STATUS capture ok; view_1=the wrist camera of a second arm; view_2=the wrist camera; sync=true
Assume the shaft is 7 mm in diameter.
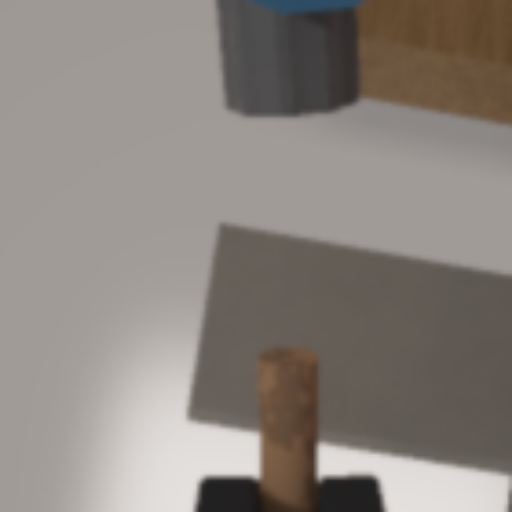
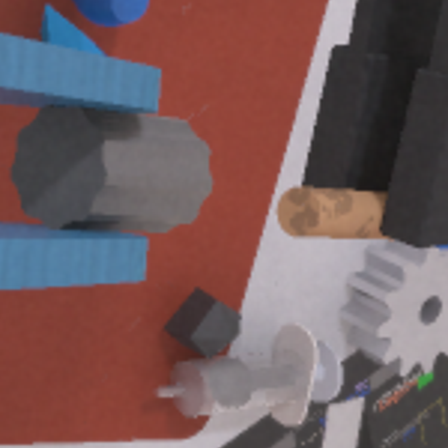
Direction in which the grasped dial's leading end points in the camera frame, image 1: [0.07, 0.90, 0.44]
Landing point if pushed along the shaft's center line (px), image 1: (295, 368)
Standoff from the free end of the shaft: 29.1 mm
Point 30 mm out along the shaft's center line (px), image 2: (159, 204)
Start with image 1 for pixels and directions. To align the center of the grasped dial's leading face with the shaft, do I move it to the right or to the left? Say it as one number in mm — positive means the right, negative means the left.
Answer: -0.8
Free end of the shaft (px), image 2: (298, 211)
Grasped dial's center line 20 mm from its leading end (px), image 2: (60, 166)
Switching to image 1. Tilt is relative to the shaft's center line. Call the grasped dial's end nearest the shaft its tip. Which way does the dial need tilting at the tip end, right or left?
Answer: Left
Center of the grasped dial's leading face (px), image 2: (166, 174)
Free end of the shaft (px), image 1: (288, 357)
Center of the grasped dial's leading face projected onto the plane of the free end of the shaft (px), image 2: (300, 184)
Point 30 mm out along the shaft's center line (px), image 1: (285, 89)
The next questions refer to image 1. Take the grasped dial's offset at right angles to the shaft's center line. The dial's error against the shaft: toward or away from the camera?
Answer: Toward
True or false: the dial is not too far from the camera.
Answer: True
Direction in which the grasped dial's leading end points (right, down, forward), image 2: [0.65, 0.06, 0.75]
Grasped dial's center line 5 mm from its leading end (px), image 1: (290, 54)
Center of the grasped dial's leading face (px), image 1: (293, 104)
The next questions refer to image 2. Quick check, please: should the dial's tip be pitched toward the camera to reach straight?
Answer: Yes
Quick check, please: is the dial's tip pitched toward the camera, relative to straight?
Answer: No
